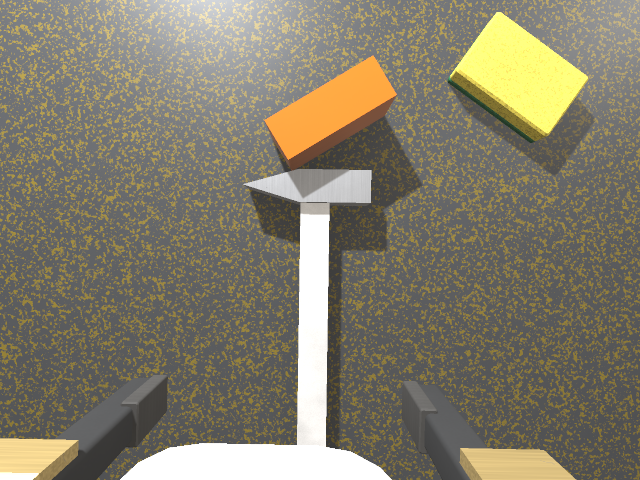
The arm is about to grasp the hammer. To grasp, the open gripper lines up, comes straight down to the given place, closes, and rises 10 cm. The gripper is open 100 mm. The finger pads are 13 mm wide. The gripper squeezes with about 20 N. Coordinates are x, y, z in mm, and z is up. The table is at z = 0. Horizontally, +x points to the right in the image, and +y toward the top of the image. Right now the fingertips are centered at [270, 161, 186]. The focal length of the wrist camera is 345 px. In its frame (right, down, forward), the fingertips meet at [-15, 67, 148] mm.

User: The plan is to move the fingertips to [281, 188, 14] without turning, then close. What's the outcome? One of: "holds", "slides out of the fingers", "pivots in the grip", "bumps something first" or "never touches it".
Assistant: pivots in the grip

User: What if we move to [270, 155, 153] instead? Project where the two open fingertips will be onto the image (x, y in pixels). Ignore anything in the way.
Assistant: [194, 375] and [385, 380]

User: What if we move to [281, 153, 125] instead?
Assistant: [228, 360] and [394, 364]

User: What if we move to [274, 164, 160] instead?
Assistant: [197, 362] and [396, 367]

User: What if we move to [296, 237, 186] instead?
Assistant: [227, 213] and [460, 221]
